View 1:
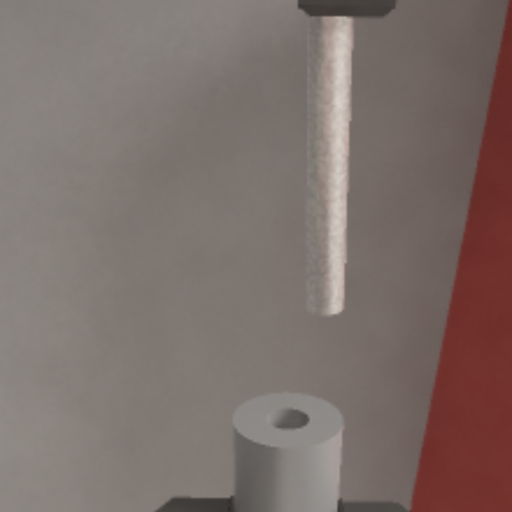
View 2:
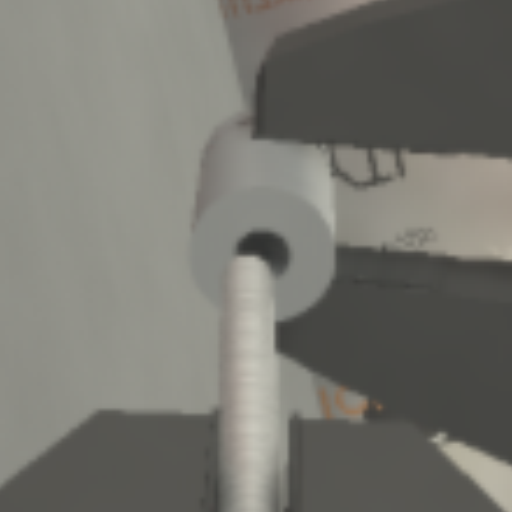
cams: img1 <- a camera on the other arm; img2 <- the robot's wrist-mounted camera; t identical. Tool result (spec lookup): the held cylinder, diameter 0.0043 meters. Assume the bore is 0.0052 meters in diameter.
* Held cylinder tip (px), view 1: (324, 307)
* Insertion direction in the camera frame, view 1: [-0.03, 0.83, 0.56]
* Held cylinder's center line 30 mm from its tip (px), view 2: (248, 473)
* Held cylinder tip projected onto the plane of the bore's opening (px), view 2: (250, 215)
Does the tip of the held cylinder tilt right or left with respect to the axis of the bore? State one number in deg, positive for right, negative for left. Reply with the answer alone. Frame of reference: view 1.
2
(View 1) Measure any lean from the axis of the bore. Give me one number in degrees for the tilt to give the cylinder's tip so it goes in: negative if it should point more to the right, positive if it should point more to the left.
+2°
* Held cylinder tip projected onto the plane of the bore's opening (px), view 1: (319, 414)
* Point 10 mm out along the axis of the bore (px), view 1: (289, 343)
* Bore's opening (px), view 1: (287, 418)
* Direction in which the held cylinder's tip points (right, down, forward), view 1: [0.00, 0.81, 0.58]
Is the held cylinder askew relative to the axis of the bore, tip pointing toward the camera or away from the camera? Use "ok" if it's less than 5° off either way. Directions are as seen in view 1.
ok
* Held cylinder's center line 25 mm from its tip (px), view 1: (329, 66)
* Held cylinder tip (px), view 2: (246, 279)
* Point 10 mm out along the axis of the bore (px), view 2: (260, 302)
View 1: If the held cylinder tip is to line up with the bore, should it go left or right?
Left
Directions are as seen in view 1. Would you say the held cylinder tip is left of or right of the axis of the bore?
Right
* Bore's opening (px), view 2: (262, 255)
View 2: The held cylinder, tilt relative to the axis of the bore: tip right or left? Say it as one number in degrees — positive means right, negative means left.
-2
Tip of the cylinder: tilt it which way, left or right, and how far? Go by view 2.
2° to the right
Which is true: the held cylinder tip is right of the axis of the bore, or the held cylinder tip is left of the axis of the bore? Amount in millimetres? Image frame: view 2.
Left, 1.2 mm
